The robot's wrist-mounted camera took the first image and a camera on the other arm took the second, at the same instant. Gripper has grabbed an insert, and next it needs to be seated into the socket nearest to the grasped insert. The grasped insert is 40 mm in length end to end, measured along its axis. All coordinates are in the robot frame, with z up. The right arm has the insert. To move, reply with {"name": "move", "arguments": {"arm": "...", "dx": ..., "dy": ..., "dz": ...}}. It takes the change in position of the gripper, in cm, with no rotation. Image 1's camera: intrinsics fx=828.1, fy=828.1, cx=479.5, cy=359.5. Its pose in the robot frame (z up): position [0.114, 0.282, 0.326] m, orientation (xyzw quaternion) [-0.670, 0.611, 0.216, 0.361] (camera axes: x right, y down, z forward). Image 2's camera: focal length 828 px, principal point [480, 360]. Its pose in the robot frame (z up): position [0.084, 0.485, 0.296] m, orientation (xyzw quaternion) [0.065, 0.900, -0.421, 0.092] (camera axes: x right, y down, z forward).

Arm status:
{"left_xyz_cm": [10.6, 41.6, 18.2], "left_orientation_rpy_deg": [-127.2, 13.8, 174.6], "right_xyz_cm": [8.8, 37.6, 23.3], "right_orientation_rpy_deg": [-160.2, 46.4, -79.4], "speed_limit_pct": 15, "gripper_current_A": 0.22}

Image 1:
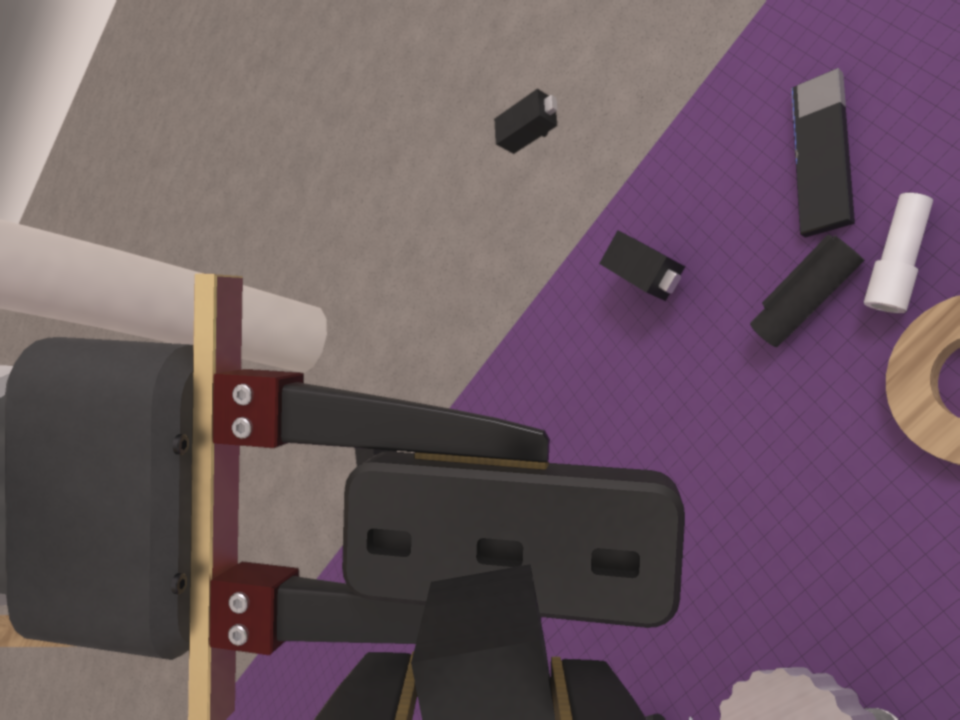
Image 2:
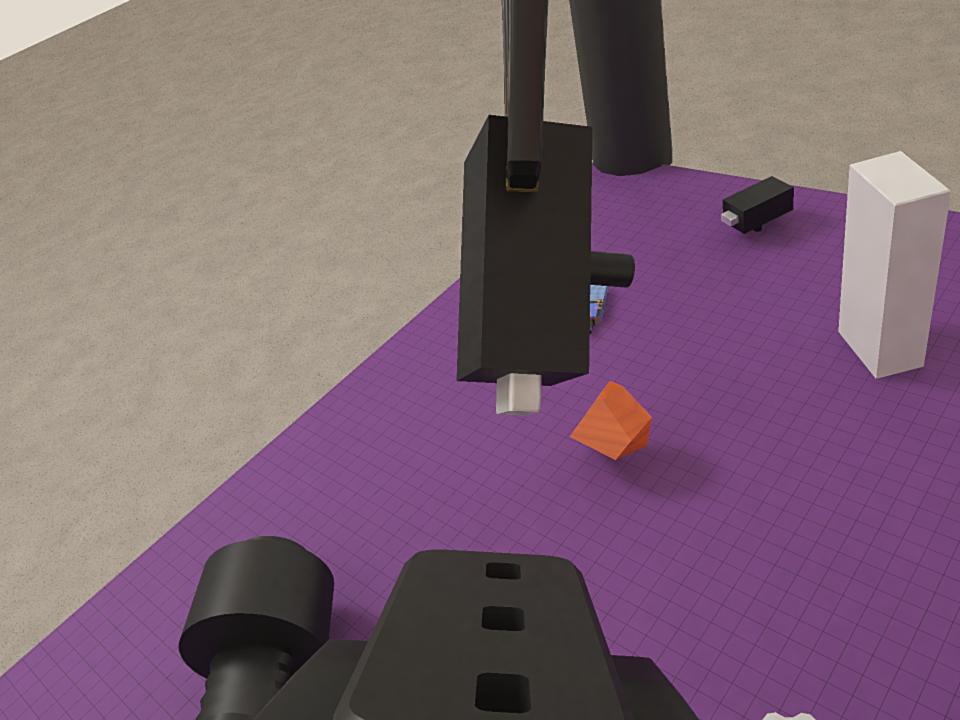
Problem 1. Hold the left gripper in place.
{"name": "move", "arguments": {"arm": "left", "dx": 0.0, "dy": 0.0, "dz": 0.0}}
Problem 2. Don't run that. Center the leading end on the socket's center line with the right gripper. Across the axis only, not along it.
{"name": "move", "arguments": {"arm": "right", "dx": 0.0, "dy": 0.2, "dz": 0.1}}
